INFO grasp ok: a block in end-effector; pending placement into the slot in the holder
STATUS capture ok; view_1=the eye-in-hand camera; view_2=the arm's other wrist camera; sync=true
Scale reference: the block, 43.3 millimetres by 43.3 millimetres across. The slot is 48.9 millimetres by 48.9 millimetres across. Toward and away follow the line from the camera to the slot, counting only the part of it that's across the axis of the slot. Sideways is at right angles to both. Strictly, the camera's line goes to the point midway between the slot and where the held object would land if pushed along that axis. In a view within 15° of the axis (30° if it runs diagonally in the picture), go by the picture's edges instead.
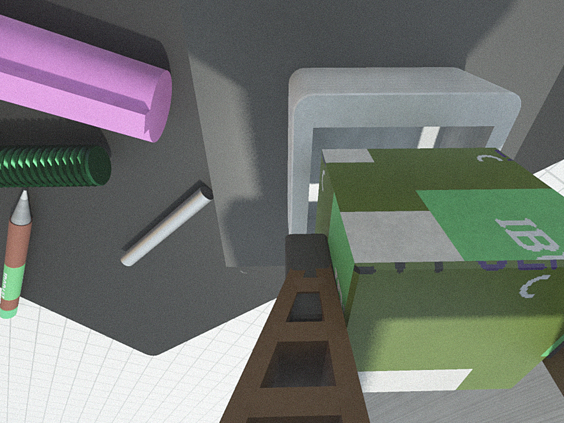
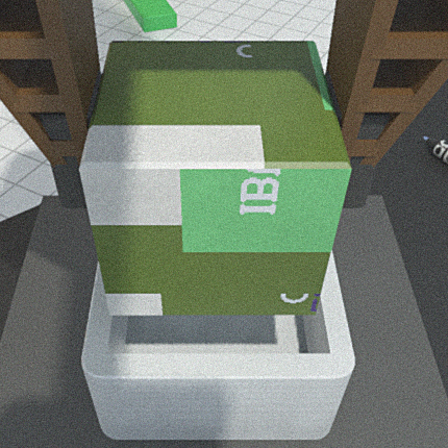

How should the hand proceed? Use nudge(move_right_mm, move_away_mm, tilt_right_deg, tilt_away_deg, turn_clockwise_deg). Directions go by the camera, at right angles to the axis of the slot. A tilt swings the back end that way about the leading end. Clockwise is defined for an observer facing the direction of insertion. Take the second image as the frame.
nudge(1.5, -0.8, 0, 0, 0)
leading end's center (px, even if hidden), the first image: (389, 215)
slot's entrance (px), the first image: (385, 201)
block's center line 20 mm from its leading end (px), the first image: (415, 266)
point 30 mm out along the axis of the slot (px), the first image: (423, 275)
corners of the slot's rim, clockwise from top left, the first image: (313, 127), (494, 126), (436, 254), (305, 256)
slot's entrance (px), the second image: (217, 271)
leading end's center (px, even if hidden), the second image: (211, 245)
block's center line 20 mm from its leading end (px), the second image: (212, 177)
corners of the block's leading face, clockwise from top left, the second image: (131, 189), (290, 189), (310, 314), (114, 314)
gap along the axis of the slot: 8 mm
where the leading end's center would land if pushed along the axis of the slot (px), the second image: (211, 269)
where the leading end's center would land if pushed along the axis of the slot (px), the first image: (381, 199)
